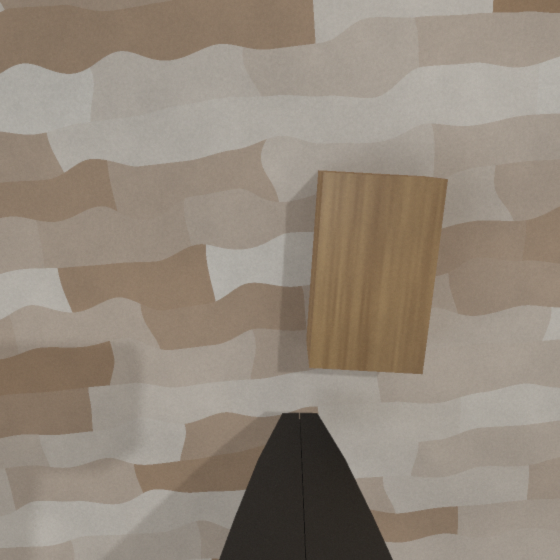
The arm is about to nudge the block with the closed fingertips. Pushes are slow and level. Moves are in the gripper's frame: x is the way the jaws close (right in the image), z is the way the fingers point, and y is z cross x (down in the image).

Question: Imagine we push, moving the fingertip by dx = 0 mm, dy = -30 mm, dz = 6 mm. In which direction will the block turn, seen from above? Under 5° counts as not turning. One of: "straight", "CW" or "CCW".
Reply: CW
